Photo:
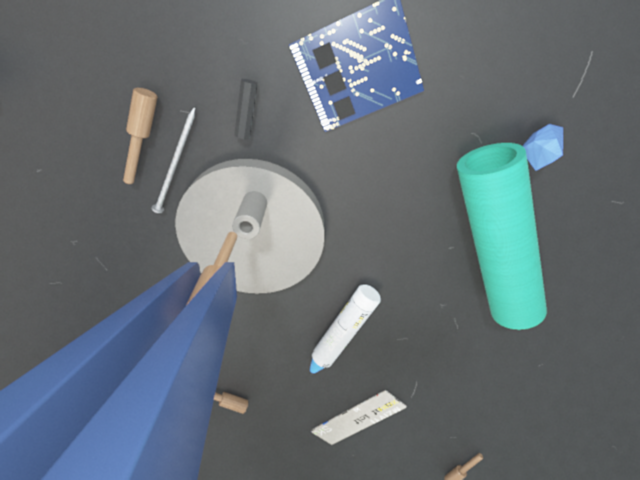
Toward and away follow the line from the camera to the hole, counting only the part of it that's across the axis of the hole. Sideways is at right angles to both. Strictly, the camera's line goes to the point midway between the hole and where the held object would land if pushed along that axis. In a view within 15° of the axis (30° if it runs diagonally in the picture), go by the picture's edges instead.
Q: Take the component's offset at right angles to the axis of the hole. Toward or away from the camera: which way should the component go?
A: Toward the camera

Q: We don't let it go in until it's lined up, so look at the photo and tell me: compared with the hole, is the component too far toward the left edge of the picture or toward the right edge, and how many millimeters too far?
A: Toward the left edge, 5.0 mm

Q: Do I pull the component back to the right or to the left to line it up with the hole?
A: right

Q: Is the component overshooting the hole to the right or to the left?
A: left
